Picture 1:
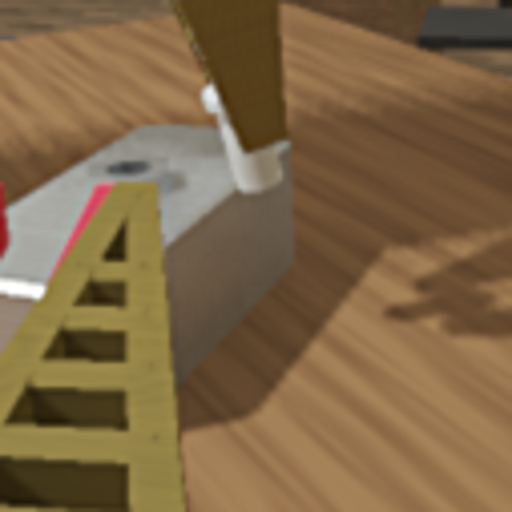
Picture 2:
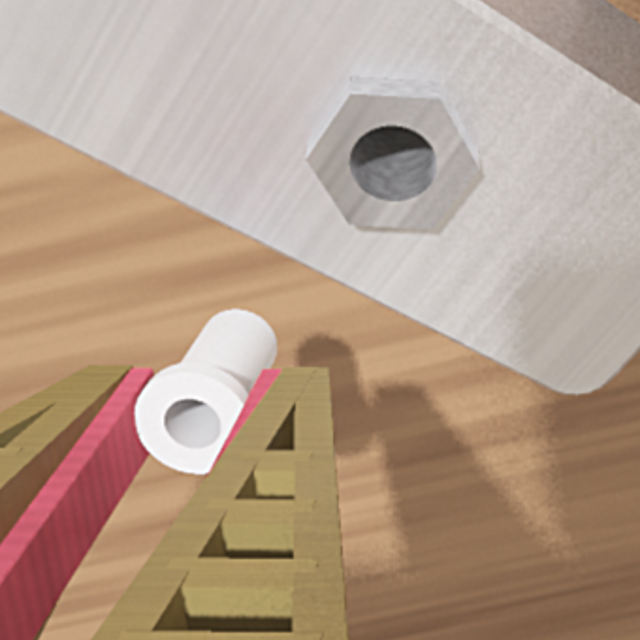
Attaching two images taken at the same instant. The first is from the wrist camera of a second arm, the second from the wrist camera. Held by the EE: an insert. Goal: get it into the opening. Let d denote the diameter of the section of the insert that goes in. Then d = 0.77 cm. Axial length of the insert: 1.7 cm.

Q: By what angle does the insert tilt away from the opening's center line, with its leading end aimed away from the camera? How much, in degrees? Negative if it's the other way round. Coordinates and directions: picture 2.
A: 12
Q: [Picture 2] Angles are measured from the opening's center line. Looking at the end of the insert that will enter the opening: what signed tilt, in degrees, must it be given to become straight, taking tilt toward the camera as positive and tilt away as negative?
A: 12°
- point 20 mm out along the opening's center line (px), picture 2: x=389, y=286
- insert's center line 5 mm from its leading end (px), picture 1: x=252, y=153
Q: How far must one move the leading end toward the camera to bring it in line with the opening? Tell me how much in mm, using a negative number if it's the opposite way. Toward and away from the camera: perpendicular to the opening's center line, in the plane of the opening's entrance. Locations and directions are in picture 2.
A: 23
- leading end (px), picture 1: x=260, y=179
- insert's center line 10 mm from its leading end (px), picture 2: x=213, y=387
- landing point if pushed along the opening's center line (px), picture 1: x=260, y=185
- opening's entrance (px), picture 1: x=129, y=168
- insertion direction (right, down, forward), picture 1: [0.01, 0.95, 0.32]
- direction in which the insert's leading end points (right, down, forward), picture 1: [0.19, 0.86, 0.47]
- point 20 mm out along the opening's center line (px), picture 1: x=120, y=57
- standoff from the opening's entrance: 1 mm
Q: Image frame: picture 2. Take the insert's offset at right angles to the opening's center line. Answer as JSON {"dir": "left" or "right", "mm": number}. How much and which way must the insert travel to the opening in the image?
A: {"dir": "right", "mm": 13}
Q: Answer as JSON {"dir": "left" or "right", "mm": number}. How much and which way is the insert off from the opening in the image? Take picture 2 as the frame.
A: {"dir": "left", "mm": 13}
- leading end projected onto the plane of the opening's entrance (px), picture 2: x=241, y=337
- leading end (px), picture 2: x=239, y=343
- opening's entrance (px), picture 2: x=393, y=164
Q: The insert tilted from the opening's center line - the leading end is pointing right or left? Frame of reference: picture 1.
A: right
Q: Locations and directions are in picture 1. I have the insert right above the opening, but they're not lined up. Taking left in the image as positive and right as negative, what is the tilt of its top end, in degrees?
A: 12°
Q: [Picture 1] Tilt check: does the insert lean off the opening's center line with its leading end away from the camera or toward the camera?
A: away
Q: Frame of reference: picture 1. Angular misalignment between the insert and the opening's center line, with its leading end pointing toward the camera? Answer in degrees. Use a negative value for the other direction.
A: -8
